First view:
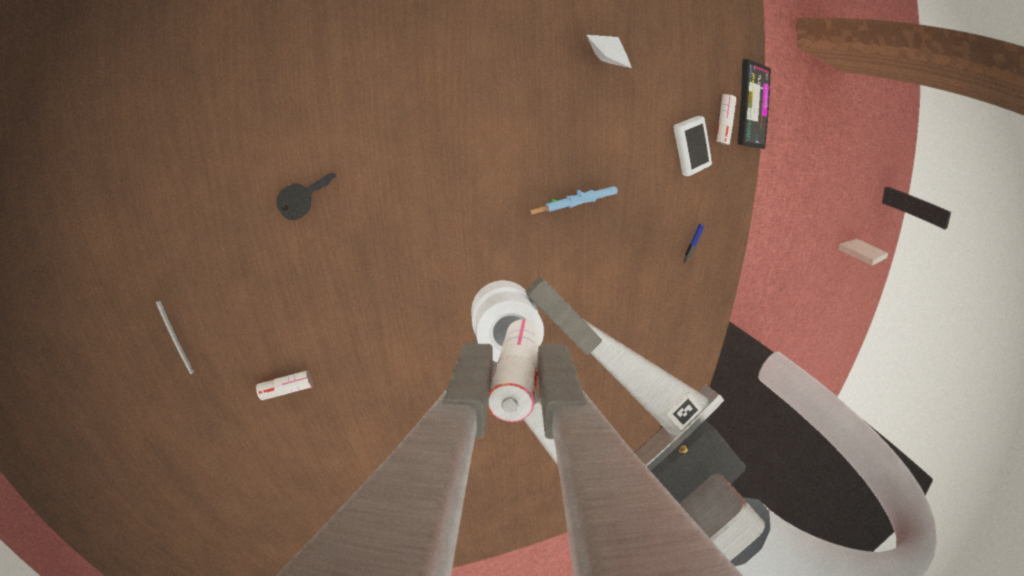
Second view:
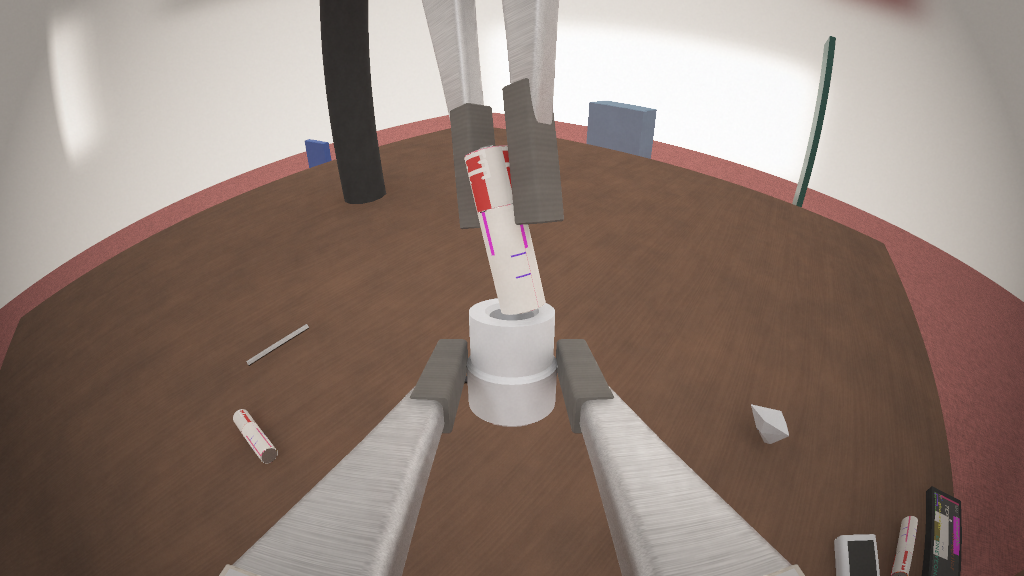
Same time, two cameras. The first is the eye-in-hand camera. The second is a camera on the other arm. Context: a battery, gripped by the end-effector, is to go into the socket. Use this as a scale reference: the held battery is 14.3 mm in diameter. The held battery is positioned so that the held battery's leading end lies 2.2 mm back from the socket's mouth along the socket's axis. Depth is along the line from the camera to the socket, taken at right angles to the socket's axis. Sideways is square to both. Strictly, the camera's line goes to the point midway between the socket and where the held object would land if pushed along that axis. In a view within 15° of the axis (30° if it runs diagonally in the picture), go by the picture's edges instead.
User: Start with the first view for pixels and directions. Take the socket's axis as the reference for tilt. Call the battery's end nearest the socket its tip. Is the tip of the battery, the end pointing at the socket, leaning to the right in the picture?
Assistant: Yes

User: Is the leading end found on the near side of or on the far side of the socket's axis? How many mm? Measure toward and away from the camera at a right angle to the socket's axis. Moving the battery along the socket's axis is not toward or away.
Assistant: 2.1 mm to the far side
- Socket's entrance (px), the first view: (510, 333)
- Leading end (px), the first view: (523, 334)
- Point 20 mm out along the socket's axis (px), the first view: (517, 350)
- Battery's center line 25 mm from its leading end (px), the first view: (518, 363)
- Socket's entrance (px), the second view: (512, 310)
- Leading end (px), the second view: (523, 308)
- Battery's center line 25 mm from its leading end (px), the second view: (505, 230)
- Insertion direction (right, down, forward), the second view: [0.00, 0.96, 0.28]
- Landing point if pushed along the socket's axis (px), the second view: (523, 314)
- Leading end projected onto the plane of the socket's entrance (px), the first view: (523, 333)
